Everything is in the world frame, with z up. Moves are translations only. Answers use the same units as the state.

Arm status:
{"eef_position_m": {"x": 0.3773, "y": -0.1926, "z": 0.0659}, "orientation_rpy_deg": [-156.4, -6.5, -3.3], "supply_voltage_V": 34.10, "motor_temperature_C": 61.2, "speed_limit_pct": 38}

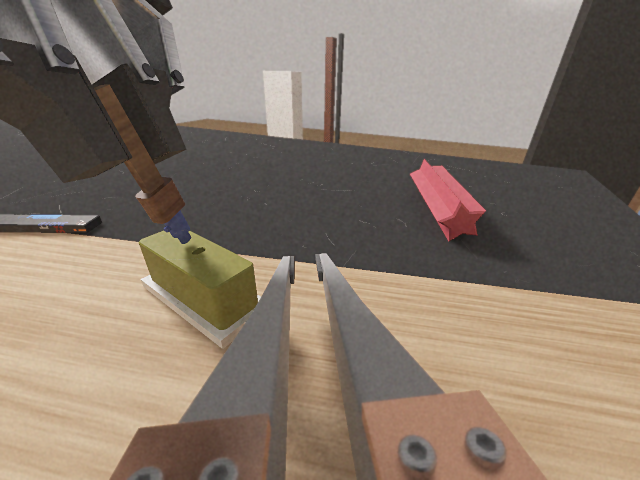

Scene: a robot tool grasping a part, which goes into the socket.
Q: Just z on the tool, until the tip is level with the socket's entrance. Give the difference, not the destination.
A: {"x": 0.0000, "y": 0.0000, "z": -0.0023}
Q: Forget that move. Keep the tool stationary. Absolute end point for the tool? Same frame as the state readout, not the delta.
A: {"x": 0.3773, "y": -0.1926, "z": 0.0659}
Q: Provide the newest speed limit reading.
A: 38%
